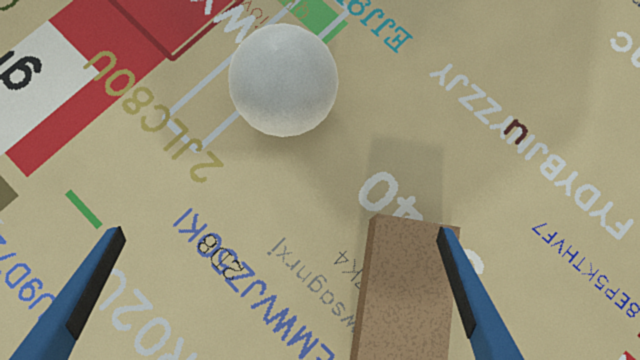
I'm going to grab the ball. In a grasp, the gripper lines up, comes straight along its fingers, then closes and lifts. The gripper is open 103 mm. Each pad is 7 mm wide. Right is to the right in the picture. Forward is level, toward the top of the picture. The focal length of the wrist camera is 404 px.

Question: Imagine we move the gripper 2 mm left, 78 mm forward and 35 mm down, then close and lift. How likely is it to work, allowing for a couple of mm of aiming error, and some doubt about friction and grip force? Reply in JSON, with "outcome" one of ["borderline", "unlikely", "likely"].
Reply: {"outcome": "likely"}

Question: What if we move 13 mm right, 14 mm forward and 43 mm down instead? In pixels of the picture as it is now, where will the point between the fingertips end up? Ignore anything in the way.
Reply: (318, 209)

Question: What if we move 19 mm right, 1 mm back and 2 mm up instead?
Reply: (340, 235)

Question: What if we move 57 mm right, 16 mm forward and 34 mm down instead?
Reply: (423, 201)

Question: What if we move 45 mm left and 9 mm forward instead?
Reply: (146, 204)

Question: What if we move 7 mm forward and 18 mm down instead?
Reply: (285, 217)

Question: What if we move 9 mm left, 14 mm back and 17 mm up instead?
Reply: (245, 280)
